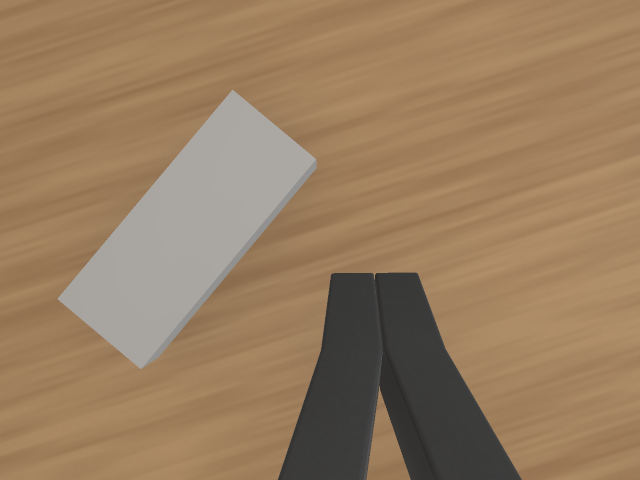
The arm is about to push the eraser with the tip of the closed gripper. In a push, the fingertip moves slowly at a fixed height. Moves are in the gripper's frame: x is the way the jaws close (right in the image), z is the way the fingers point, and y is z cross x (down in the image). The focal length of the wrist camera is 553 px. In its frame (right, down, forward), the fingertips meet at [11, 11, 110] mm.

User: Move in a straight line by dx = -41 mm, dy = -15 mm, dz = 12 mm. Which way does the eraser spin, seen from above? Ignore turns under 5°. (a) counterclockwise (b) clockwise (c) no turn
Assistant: a
